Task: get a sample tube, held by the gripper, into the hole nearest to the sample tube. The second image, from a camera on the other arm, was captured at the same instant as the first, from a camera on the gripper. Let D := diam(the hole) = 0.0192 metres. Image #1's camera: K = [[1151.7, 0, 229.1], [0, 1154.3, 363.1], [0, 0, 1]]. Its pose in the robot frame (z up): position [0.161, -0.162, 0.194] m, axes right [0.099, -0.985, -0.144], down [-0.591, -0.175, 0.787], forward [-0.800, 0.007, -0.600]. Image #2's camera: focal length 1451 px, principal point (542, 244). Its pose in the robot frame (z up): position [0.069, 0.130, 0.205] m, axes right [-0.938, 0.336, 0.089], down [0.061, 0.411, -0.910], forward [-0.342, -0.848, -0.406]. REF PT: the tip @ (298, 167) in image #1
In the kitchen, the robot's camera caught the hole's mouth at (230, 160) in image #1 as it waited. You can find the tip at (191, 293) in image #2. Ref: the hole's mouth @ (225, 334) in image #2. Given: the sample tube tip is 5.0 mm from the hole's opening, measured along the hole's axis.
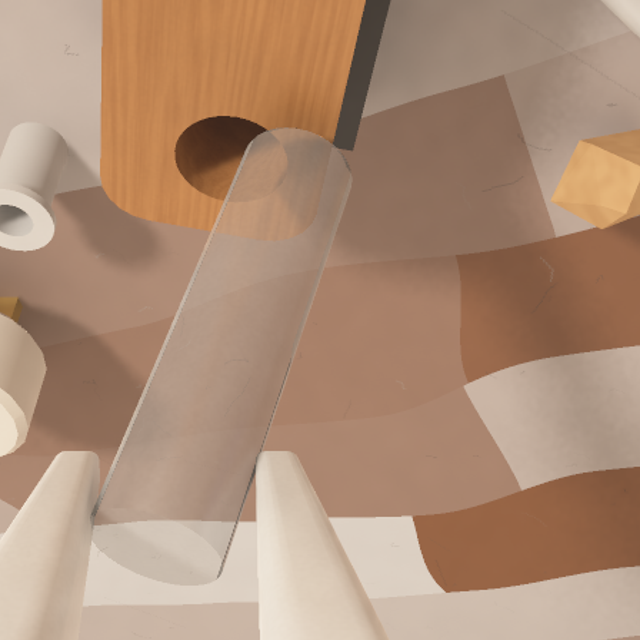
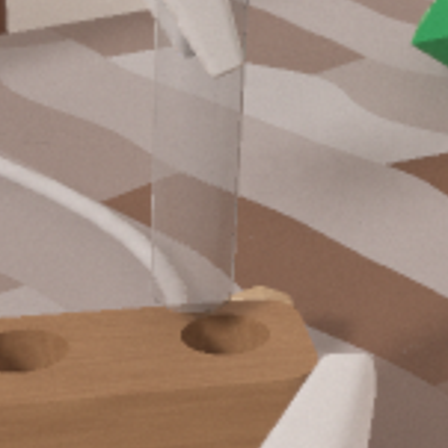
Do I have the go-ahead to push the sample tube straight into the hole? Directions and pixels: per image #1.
No. Tilt the sample tube's back end 8 degrees right, pivoting on its tip. Shift the sample tube 11.2 mm left and 5.9 mm away from the camera. Then guide it straight in.
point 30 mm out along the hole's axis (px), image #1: (202, 295)
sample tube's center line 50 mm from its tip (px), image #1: (205, 412)
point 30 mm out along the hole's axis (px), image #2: (225, 209)
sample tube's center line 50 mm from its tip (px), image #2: (198, 95)
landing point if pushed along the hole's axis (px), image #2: (192, 313)
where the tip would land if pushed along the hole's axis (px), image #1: (302, 146)
